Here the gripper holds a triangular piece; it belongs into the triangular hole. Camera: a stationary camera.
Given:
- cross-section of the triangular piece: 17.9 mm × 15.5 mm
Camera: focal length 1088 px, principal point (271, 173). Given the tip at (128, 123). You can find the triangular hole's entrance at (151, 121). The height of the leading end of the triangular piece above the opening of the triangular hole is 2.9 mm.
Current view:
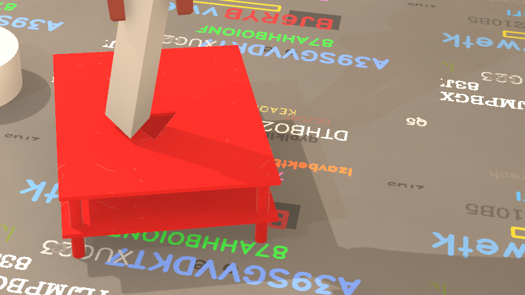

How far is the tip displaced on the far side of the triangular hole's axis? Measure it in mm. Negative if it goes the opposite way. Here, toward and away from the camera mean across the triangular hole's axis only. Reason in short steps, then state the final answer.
Tip at (128, 123), triangular hole at (151, 121)
Gap along the axis ≈ 2.9 mm
Pushed straight in, it lands at (128, 129)
Its miss has a component of 7.4 px toward the camera
Scale that way ≈ 1.38 px/mm
Offset = 7.4 / 1.38 = 5.4 mm
Answer: -5.4
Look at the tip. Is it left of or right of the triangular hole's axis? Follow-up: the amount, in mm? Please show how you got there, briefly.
Tip at (128, 123), triangular hole at (151, 121)
Gap along the axis ≈ 2.9 mm
Pushed straight in, it lands at (128, 129)
Its miss has a component of 23.0 px left
Scale that way ≈ 2.51 px/mm
Offset = 23.0 / 2.51 = 9.2 mm
Answer: Left, 9.2 mm
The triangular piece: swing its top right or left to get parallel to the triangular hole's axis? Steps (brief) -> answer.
Tip at (128, 123)
50 mm back along its center line: (146, 13)
If it were straight, that would be at (123, 10)
The difference has a component of 22.1 px right
At about 2.72 px/mm, that's 22.1 / 2.72 = 8.1 mm
Its top leans asin(8.1 / 50) = 9° that way, so its tip points left
Answer: Left
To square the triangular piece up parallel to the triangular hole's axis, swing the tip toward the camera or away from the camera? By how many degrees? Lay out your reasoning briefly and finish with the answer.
Tip at (128, 123)
50 mm back along its center line: (146, 13)
If it were straight, that would be at (123, 10)
The difference has a component of 1.4 px toward the camera
At about 1.27 px/mm, that's 1.4 / 1.27 = 1.1 mm
Its top leans asin(1.1 / 50) = 1° that way, so its tip points away from the camera
Answer: Toward, 1°
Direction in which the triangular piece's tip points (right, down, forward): [-0.21, 0.79, 0.58]
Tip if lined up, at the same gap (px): (151, 115)
